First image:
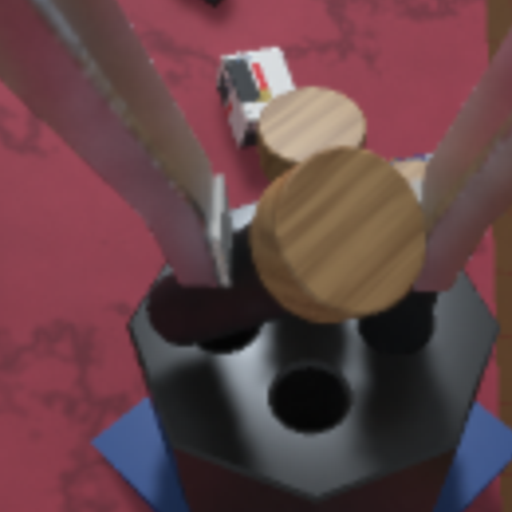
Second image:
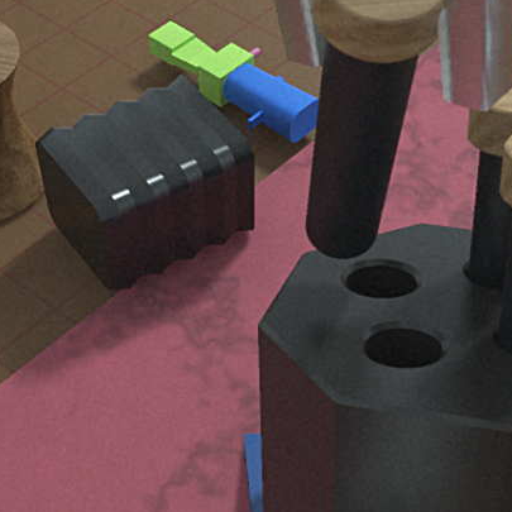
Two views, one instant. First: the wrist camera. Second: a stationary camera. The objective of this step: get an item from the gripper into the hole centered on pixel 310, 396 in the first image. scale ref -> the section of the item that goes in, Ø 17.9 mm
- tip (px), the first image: (183, 309)
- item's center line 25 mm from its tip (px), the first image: (216, 294)
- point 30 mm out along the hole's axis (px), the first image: (312, 329)
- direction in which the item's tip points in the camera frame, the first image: [-0.42, 0.06, 0.90]
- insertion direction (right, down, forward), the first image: [-0.03, 0.50, 0.87]
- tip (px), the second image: (341, 226)
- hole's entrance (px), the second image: (403, 343)
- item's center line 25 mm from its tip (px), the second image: (351, 170)
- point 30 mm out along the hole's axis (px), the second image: (410, 224)
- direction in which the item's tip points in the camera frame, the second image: [-0.06, 0.34, 0.94]
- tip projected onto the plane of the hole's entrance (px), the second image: (340, 277)
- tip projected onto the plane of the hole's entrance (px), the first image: (190, 340)
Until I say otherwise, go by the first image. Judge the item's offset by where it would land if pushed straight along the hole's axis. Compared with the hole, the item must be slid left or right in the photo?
Right
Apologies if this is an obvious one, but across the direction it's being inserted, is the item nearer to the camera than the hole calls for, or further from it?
further
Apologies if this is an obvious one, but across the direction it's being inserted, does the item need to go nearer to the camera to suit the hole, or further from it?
nearer
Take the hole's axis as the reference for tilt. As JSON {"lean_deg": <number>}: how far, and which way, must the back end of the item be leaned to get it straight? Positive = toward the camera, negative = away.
{"lean_deg": -28}
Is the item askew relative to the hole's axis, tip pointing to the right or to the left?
left
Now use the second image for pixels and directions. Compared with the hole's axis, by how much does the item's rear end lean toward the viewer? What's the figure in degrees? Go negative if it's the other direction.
34
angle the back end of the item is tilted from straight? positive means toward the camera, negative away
+34°
